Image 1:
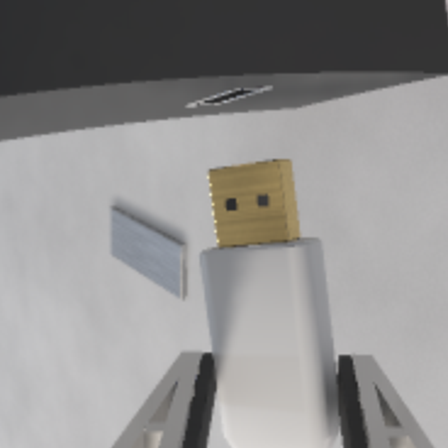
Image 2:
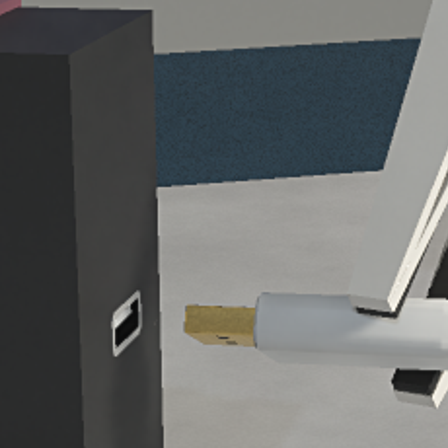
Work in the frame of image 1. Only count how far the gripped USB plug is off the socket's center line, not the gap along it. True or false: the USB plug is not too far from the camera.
True
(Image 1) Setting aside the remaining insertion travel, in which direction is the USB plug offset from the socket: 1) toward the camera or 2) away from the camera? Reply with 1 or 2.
1
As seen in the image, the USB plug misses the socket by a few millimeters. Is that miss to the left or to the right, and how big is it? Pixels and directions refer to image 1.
To the right, 1.5 mm
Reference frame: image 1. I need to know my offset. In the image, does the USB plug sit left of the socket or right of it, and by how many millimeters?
Right of it, 1.5 mm
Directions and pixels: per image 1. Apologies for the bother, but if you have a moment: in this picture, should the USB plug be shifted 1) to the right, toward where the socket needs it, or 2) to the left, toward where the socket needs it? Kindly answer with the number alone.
2
